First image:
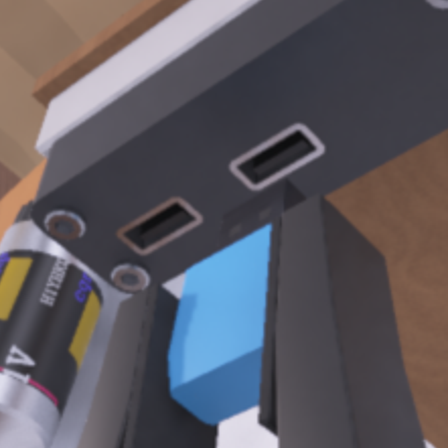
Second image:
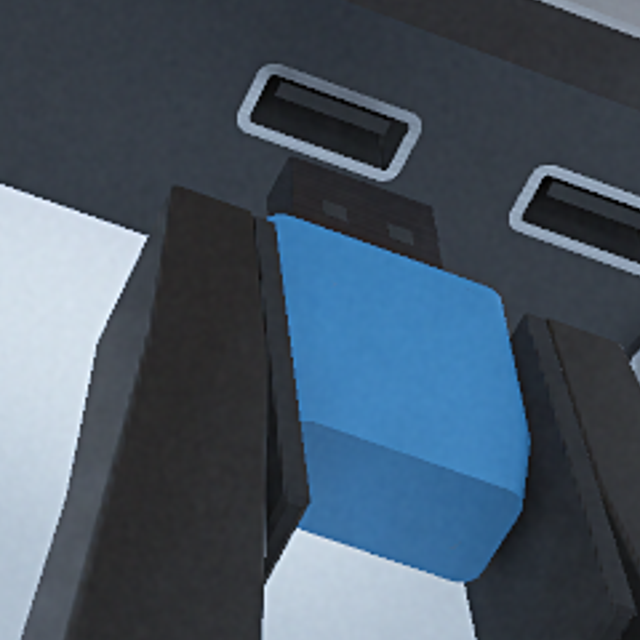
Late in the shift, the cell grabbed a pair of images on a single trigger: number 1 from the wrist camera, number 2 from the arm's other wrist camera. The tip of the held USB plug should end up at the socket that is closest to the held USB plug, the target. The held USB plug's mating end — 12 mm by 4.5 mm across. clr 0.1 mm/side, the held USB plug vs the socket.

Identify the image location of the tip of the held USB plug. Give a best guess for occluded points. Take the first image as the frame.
(264, 206)

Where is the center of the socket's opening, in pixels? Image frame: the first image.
(276, 157)

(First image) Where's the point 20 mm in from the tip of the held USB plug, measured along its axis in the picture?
(249, 306)

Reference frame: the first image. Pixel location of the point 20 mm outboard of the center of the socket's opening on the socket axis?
(268, 252)

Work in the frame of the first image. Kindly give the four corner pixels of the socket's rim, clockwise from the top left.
(234, 166), (299, 128), (319, 148), (254, 185)

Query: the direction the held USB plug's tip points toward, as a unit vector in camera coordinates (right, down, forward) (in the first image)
[0.08, -0.71, 0.70]

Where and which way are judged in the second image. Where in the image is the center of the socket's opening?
(329, 122)

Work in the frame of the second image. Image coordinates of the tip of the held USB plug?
(349, 202)

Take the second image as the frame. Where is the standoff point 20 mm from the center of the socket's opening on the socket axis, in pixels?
(351, 260)

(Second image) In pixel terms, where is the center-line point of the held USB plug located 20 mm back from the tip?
(368, 368)

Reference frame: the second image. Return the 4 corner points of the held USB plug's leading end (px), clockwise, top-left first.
(289, 152), (434, 205), (408, 250), (265, 198)

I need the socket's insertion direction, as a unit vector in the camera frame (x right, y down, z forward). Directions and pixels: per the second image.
[0.02, -0.41, 0.91]

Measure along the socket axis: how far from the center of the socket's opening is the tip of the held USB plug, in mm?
10.5 mm

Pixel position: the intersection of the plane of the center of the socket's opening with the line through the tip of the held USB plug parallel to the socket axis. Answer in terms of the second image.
(338, 133)

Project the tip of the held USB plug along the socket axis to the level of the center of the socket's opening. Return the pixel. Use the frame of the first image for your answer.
(268, 158)

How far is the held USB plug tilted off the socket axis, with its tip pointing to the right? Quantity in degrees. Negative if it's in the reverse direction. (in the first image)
+2

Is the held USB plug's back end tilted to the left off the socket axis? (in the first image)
yes

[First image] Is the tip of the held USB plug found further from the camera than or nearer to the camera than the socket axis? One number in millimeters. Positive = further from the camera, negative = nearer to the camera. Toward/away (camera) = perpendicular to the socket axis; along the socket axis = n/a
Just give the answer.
+0.3

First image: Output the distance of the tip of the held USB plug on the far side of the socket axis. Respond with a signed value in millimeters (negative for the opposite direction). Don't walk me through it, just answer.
+0.3

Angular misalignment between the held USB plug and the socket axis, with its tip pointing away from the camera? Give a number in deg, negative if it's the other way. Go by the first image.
+2

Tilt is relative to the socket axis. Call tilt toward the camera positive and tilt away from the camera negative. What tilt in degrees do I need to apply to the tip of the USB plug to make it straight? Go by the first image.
+2°

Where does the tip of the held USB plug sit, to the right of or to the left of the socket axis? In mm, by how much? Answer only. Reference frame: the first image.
left, 1.2 mm

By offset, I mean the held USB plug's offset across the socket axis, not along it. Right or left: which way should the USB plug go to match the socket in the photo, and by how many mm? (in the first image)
Right, 1.2 mm

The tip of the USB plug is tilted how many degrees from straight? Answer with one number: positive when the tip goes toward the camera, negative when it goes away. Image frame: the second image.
+2°

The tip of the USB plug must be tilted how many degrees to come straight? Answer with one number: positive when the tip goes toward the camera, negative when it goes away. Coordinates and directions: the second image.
-2°
